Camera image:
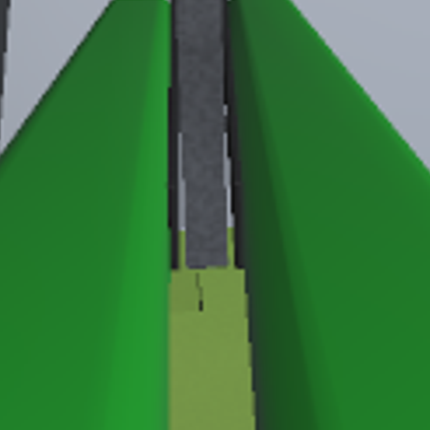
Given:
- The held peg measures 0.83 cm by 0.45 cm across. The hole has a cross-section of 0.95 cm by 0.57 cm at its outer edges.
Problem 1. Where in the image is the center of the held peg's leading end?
(206, 249)

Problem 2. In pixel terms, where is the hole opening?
(174, 286)

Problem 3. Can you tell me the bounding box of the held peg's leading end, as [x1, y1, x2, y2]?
[190, 230, 223, 268]

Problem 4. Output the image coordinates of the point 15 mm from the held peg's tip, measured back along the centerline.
(202, 128)

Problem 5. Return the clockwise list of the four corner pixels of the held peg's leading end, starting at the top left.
(190, 231), (221, 230), (223, 267), (191, 268)

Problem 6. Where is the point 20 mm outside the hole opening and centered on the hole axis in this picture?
(164, 125)

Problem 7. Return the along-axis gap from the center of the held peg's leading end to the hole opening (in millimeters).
3.8

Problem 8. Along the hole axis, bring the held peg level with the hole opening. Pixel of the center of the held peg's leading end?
(208, 278)

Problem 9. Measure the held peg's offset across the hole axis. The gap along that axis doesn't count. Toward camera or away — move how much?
1.1 mm toward the camera.

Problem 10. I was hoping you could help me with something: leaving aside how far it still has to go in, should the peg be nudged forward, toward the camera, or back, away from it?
forward

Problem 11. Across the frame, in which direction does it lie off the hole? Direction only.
right

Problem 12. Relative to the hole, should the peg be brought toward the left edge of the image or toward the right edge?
It should be brought toward the left edge.

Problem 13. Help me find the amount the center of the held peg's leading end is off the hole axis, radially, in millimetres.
4.0
